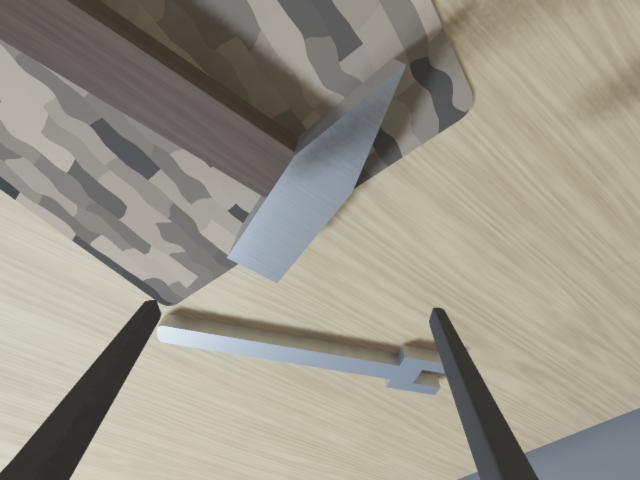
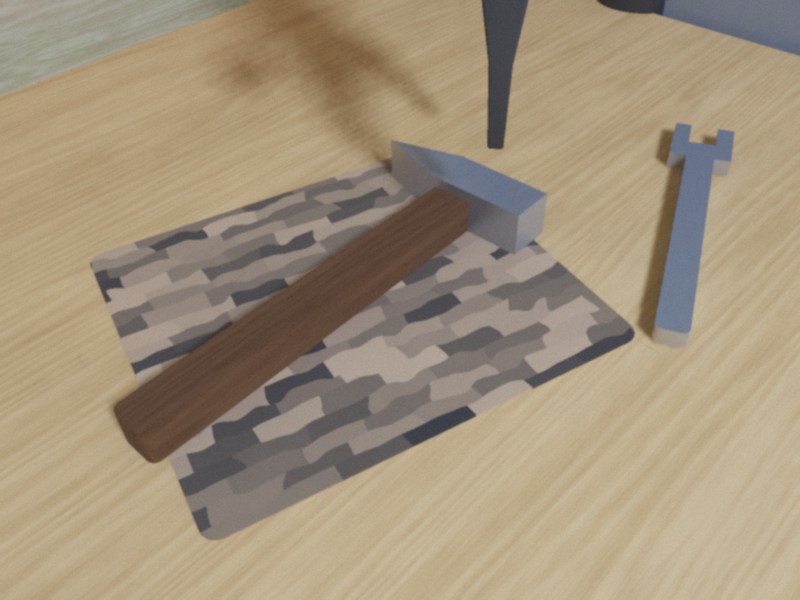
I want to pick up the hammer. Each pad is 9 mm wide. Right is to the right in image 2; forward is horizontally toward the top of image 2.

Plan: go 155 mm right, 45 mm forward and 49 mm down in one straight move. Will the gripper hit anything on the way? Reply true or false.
false
